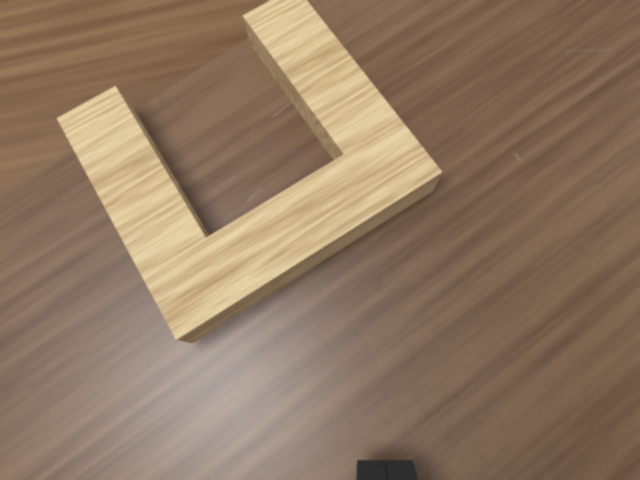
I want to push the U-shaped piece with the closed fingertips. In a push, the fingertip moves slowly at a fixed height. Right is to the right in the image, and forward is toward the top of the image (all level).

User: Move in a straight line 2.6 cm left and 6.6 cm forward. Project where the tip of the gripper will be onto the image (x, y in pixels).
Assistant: (286, 219)

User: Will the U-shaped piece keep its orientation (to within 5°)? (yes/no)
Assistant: yes
